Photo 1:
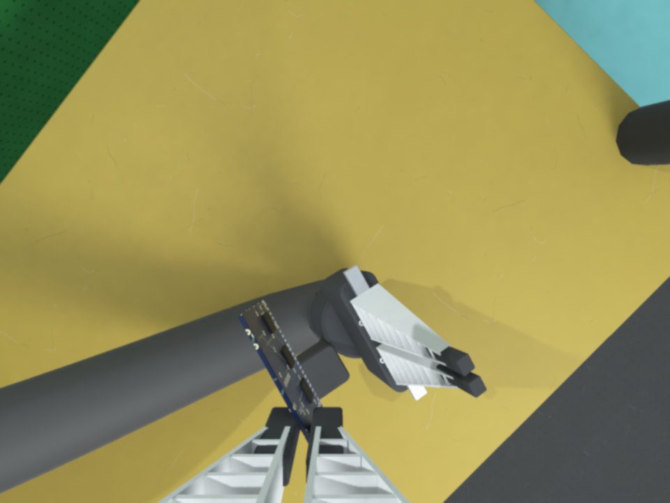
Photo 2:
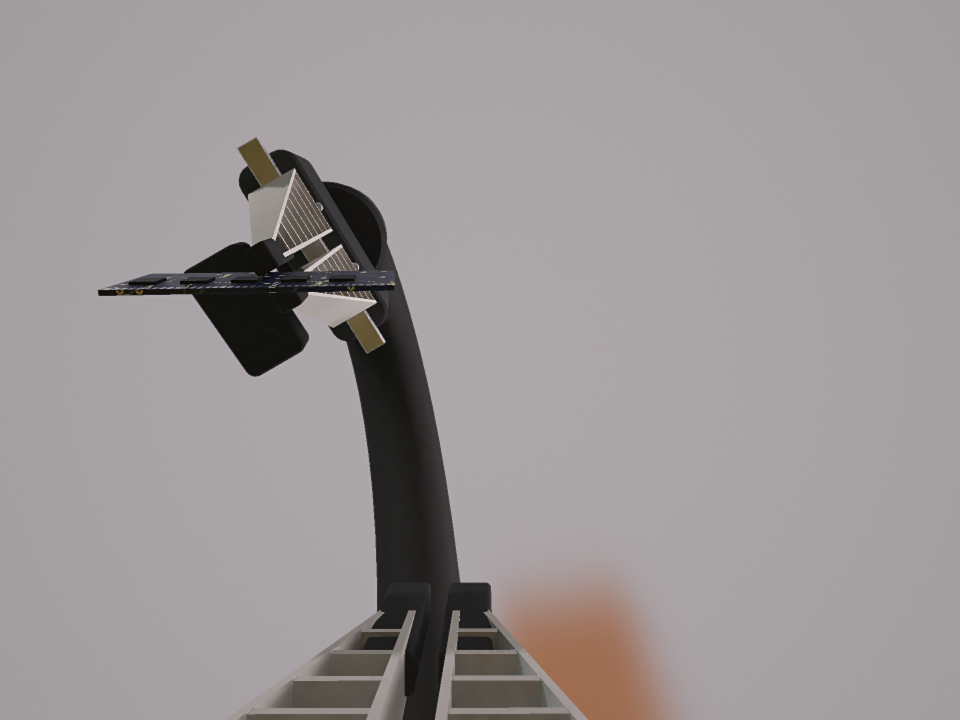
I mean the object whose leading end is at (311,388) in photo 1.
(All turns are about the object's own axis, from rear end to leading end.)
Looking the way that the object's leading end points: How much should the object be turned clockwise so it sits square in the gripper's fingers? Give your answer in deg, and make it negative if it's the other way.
29
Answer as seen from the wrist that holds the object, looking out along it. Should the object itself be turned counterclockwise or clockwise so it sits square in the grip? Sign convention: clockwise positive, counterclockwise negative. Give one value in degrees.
29
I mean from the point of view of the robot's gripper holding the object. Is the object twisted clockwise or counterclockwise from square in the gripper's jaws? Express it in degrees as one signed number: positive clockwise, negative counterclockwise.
-29
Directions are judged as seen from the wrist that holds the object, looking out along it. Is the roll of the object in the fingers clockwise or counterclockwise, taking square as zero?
Counterclockwise
